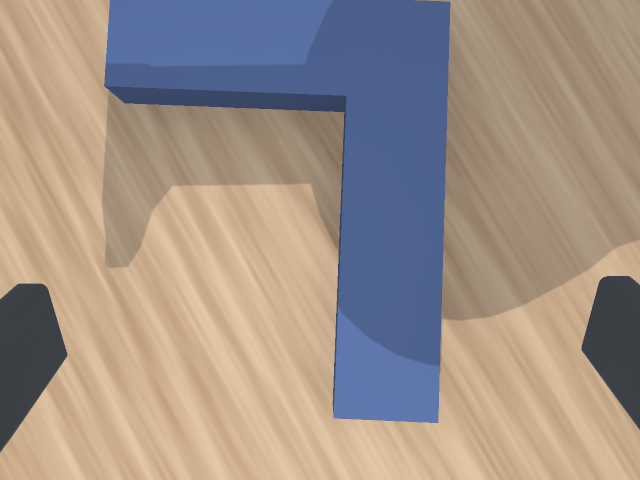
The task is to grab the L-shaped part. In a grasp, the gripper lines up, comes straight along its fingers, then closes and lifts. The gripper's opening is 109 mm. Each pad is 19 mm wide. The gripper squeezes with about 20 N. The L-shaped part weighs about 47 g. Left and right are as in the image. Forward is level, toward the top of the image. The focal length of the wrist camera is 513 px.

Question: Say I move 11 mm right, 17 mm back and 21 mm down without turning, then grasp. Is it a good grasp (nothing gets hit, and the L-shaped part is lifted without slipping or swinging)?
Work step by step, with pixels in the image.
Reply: Open fingertips: (146, 383) and (594, 378)
Their height above the table: 10 mm
Way in: clear.
The fingers overlap it by 8 mm from their tips.
Width at the pads: 25 mm
Once gripped, the pads press on it about 5° from head-on.
Weight: about 47 g
Center of mass: (331, 150)
The pads can hold that.
Answer: Yes

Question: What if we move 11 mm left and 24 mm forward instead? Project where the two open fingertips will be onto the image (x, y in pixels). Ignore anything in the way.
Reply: (8, 207) and (532, 200)

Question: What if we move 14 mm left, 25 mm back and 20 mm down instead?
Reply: (41, 418) and (493, 412)
